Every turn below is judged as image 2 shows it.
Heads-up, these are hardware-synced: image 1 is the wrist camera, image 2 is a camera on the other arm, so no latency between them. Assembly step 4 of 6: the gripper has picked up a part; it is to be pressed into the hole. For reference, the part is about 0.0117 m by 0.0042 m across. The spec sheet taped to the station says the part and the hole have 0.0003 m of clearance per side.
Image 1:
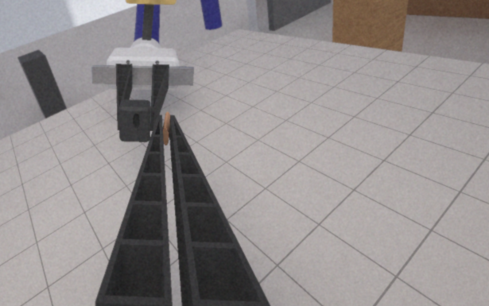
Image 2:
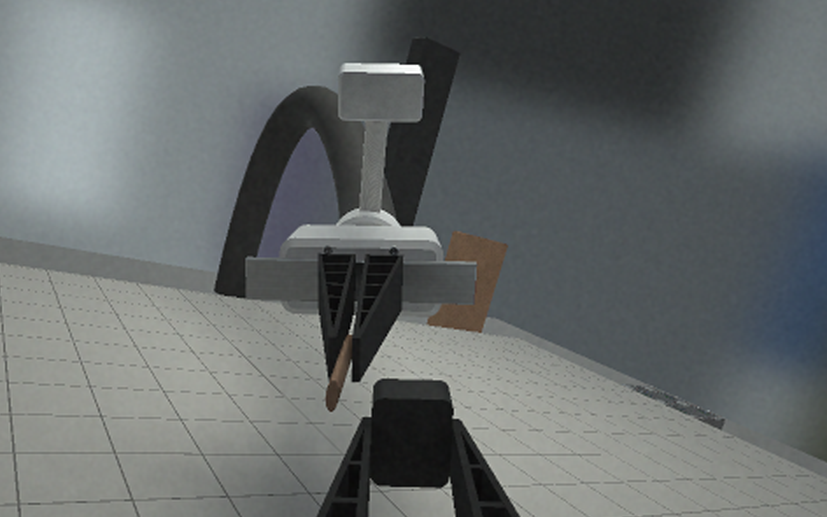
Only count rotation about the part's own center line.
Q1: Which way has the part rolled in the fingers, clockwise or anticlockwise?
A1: Clockwise
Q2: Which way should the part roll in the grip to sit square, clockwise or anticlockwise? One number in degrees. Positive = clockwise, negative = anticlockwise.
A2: -6
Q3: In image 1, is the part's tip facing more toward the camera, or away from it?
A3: Away
